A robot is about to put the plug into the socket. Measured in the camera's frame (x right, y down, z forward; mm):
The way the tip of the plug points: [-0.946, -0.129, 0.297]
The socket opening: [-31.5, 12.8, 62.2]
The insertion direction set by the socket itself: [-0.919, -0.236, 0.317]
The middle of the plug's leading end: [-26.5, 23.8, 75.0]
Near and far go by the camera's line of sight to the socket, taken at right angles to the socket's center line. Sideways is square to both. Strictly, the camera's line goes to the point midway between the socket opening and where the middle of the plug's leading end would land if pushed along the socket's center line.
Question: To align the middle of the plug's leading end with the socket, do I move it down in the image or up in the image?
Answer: up
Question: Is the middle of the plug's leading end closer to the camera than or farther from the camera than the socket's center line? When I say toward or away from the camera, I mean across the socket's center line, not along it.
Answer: farther
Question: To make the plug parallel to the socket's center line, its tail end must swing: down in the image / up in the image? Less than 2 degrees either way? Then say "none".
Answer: down
